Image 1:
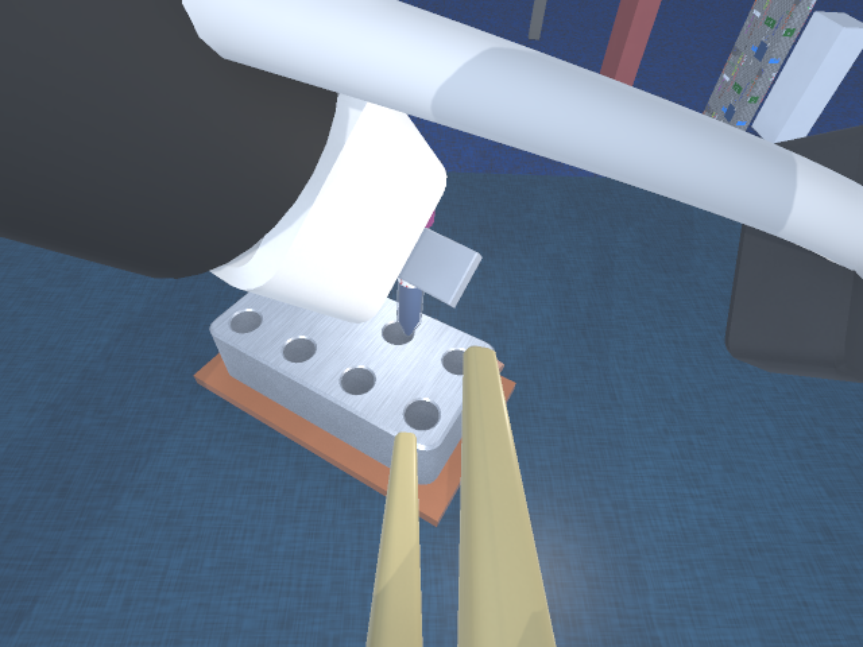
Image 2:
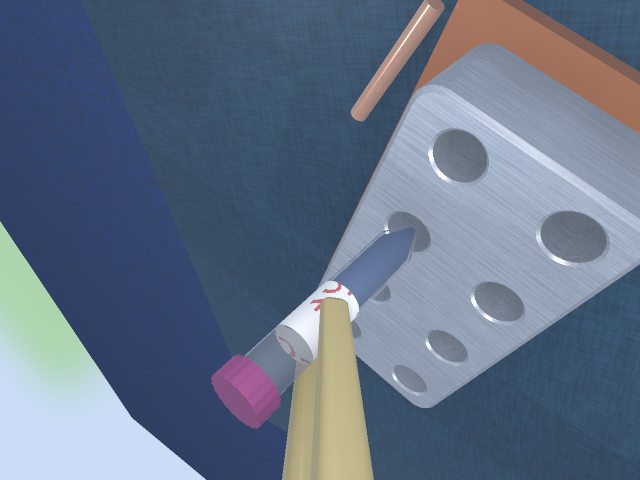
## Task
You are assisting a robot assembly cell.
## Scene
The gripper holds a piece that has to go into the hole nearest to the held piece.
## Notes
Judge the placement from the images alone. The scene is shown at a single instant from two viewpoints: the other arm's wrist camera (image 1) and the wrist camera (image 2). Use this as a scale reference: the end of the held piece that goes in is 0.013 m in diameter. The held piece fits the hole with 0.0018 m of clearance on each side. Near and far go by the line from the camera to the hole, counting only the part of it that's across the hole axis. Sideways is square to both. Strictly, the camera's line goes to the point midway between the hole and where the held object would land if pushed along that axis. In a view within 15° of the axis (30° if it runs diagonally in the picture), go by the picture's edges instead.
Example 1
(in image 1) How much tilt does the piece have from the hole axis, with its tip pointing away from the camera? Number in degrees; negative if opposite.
-1

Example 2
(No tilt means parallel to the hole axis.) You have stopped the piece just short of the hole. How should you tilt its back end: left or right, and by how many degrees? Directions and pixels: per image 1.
Left, 2°

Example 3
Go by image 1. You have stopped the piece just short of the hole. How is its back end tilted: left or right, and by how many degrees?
Right, 2°

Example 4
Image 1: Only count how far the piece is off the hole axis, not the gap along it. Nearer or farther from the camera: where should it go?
farther

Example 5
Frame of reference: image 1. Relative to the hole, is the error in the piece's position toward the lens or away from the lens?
Toward the lens
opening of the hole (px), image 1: [398, 332]
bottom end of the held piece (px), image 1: [408, 334]
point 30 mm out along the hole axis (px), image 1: [397, 292]
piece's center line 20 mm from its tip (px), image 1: [409, 308]
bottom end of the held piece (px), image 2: [412, 229]
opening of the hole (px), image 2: [406, 233]
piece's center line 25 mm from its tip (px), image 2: [369, 271]
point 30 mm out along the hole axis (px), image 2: [358, 285]
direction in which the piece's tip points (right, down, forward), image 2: [0.63, -0.51, 0.58]
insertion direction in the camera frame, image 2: [0.61, -0.54, 0.58]
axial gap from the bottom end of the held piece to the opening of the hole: 3.5 mm
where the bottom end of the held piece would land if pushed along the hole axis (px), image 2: [418, 223]
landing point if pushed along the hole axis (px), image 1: [408, 339]

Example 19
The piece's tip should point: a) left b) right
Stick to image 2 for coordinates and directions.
a
